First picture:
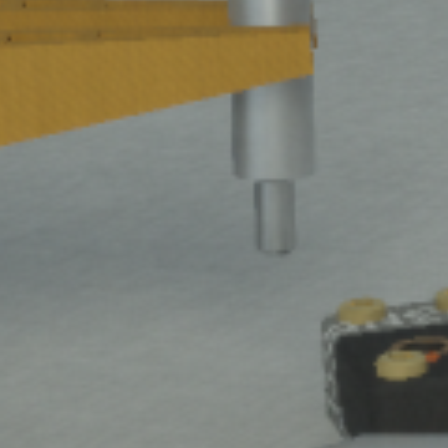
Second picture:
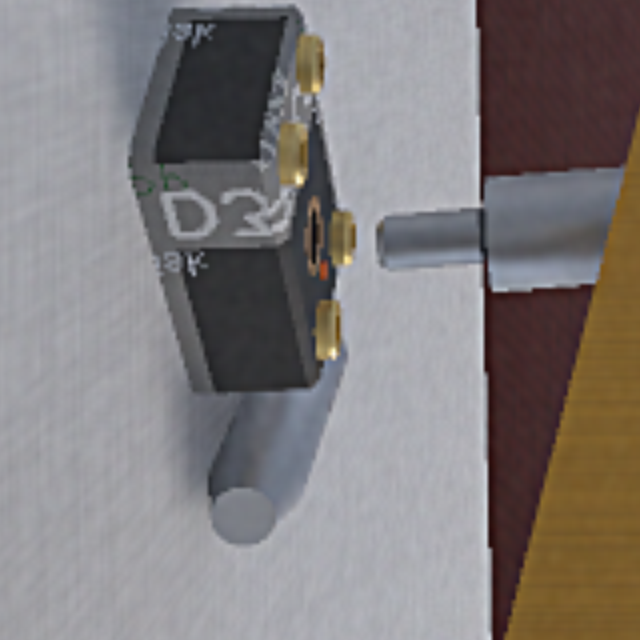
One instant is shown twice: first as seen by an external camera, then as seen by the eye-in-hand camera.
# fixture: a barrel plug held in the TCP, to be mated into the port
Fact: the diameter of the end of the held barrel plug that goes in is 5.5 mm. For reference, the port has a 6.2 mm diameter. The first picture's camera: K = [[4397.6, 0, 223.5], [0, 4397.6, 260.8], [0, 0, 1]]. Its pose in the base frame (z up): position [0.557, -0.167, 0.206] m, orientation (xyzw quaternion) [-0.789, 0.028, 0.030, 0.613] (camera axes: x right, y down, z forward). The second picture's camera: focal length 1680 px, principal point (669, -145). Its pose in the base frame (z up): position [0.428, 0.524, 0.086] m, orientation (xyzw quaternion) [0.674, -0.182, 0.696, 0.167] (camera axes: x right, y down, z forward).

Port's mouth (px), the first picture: (422, 347)
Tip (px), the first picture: (276, 252)
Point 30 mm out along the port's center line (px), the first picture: (406, 127)
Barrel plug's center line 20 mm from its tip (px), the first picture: (272, 107)
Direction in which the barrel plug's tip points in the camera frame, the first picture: [0.03, 0.97, 0.23]
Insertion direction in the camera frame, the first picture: [0.08, 0.97, 0.25]
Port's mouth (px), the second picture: (313, 236)
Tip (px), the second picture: (378, 244)
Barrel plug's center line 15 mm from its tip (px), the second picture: (529, 231)
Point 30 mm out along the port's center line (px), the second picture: (579, 227)
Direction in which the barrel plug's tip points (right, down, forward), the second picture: [-1.00, 0.07, -0.06]
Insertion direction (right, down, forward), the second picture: [-1.00, 0.03, -0.02]
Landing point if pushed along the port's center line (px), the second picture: (269, 247)
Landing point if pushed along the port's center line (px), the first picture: (282, 329)
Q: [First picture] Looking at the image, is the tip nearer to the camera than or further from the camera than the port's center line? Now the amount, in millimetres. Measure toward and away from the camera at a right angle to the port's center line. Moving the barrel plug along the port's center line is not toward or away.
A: 14.4 mm further
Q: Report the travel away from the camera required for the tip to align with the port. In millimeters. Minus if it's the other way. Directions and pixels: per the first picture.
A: -14.4
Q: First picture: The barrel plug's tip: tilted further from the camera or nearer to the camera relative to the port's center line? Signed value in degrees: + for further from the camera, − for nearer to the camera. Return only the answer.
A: -1
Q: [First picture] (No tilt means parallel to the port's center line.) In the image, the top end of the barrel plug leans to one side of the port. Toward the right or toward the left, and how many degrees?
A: Toward the right, 3°
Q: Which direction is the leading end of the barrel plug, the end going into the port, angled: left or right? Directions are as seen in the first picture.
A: left
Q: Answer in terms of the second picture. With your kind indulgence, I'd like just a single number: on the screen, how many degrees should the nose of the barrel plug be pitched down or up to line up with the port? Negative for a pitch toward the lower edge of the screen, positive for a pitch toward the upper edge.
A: +3°
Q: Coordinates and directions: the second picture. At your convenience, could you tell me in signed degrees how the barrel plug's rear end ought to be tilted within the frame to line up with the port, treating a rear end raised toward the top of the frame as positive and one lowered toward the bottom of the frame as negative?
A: -3°
